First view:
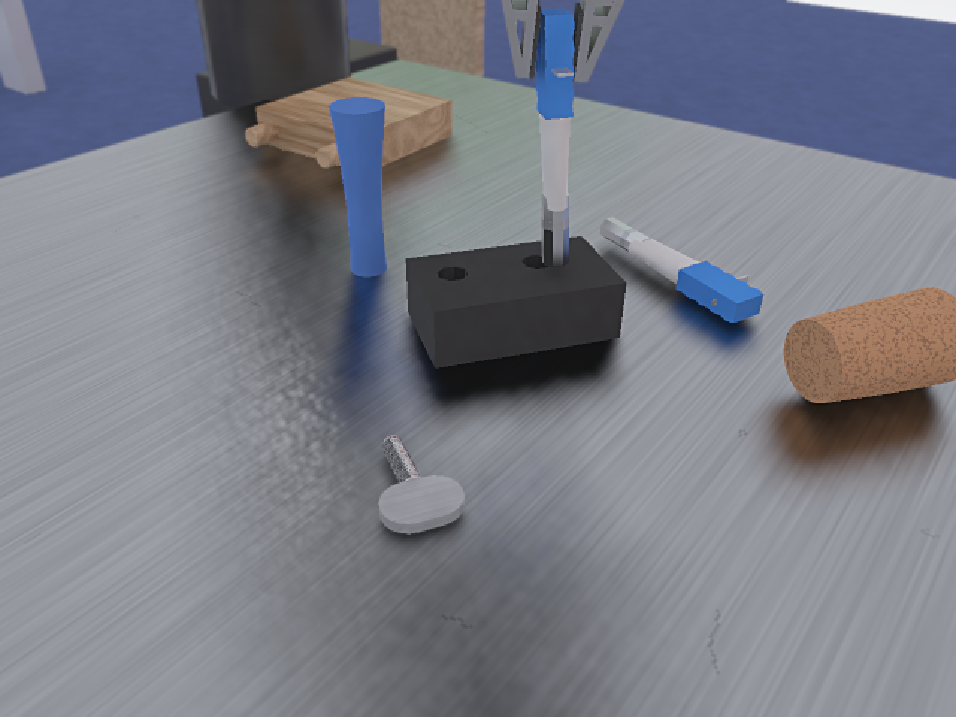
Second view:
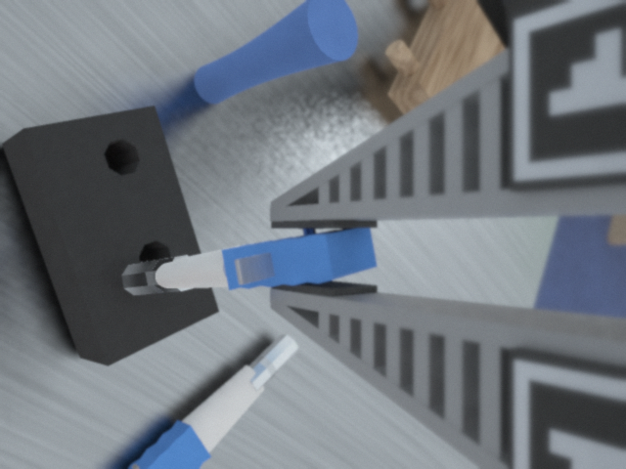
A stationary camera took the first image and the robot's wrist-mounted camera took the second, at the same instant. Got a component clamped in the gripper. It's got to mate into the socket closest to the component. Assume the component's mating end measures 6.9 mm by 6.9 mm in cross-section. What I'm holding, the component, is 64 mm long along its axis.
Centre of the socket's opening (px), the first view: (536, 261)
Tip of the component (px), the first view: (555, 262)
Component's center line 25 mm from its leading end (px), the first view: (555, 173)
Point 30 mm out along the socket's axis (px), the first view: (542, 159)
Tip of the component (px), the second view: (136, 279)
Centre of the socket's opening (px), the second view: (155, 258)
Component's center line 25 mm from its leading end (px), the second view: (200, 270)
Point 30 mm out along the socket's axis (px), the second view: (225, 254)
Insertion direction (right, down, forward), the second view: [-0.67, 0.06, 0.74]
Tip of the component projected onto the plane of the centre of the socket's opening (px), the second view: (130, 279)
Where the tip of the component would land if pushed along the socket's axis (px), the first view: (554, 272)
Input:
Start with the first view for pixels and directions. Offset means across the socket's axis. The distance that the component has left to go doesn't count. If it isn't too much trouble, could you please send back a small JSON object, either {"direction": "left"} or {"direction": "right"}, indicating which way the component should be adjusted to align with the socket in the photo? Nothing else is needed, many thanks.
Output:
{"direction": "left"}
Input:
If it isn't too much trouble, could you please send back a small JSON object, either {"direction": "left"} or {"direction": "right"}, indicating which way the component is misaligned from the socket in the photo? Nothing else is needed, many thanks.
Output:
{"direction": "right"}
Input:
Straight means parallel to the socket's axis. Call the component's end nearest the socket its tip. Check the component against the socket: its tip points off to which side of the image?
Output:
Right
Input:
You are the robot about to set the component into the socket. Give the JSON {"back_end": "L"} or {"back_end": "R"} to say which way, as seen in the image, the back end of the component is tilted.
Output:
{"back_end": "L"}
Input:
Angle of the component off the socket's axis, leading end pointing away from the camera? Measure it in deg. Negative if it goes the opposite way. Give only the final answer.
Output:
-4
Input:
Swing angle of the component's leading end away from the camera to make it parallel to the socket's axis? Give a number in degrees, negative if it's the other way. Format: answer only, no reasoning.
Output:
4
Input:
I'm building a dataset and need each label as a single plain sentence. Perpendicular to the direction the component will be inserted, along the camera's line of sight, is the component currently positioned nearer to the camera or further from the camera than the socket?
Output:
It is positioned nearer to the camera.
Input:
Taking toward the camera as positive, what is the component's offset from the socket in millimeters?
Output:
6 mm
